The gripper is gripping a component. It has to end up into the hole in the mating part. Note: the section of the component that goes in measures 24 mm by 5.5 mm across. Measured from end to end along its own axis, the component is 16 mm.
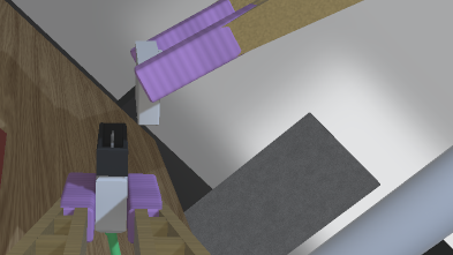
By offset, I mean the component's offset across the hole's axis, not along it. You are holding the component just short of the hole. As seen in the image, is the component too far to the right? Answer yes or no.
Yes
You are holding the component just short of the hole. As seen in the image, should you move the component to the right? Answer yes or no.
No
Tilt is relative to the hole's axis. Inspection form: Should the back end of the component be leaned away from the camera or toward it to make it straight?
The back end should be leaned 8.5° away from the camera.
